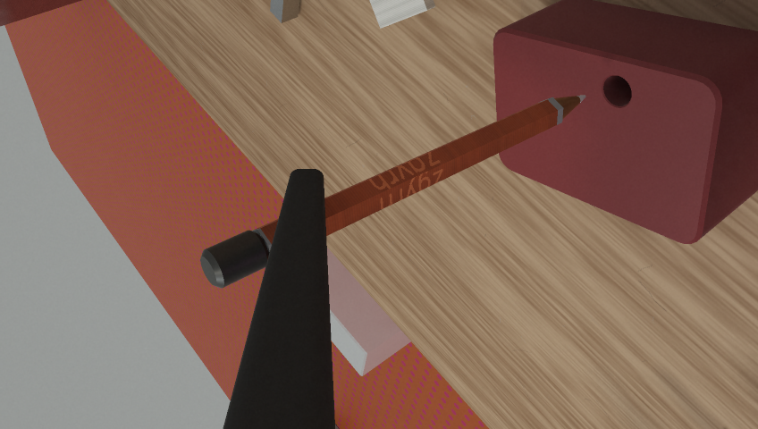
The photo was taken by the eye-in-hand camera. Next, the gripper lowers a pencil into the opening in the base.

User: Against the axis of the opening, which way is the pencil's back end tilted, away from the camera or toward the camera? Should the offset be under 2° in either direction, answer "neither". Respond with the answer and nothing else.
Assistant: toward
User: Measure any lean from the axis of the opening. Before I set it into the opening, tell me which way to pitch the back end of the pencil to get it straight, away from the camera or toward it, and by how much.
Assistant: Away from the camera by 4°
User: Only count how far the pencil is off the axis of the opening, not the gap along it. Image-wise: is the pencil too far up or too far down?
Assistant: Too far up
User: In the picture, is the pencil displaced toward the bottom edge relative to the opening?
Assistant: No
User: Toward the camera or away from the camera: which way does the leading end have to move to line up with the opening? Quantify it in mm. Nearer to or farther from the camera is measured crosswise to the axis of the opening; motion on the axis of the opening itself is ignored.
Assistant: toward, 0.6 mm
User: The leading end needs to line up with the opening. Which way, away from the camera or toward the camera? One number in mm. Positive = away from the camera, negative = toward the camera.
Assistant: -0.6
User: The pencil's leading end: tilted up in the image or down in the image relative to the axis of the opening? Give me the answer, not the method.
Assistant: down
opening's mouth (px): [616, 91]
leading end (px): [584, 96]
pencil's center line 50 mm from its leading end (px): [451, 158]
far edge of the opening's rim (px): [605, 97]
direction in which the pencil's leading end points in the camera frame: [0.77, -0.38, 0.51]
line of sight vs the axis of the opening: 42°
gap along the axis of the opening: 10.7 mm
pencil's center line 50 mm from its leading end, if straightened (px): [451, 174]
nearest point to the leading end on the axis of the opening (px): [592, 106]
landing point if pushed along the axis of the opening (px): [609, 82]
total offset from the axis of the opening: 3.3 mm
